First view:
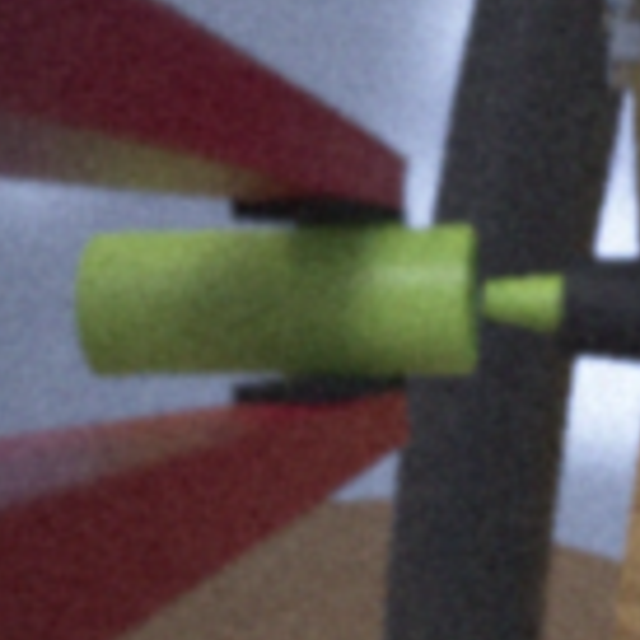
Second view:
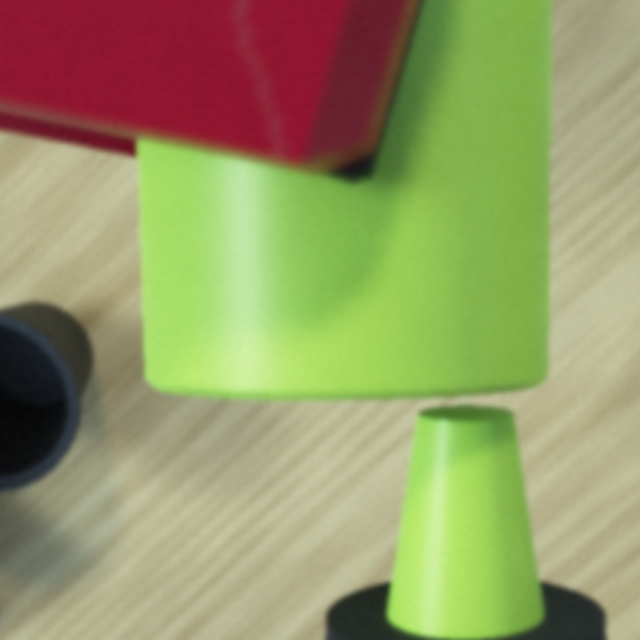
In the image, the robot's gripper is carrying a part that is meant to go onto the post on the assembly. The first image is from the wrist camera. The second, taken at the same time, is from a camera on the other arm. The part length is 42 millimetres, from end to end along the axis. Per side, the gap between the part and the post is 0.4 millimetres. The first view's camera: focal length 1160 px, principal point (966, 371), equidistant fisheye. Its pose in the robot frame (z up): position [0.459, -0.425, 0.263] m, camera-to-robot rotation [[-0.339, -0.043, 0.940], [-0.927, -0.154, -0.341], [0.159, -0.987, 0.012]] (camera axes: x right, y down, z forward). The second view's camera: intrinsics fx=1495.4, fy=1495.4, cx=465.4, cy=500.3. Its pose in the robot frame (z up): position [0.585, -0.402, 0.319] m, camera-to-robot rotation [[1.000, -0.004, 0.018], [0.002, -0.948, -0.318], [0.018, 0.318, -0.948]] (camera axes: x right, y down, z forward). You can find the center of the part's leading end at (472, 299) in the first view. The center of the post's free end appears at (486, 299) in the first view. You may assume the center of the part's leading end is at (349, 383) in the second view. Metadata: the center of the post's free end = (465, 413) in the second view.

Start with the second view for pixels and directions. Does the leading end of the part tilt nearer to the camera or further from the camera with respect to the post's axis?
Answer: nearer

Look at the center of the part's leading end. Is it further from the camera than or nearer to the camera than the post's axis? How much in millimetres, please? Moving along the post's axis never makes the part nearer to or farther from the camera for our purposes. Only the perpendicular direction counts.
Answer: 0.2 mm further
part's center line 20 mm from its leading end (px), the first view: (287, 301)
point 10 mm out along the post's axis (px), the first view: (395, 293)
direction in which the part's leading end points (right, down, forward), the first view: [0.94, -0.01, 0.34]
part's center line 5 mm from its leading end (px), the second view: (348, 249)
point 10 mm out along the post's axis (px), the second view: (465, 141)
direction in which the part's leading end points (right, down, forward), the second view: [0.00, 0.99, 0.16]
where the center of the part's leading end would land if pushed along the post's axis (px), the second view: (350, 412)
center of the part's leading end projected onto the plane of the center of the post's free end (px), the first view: (483, 300)
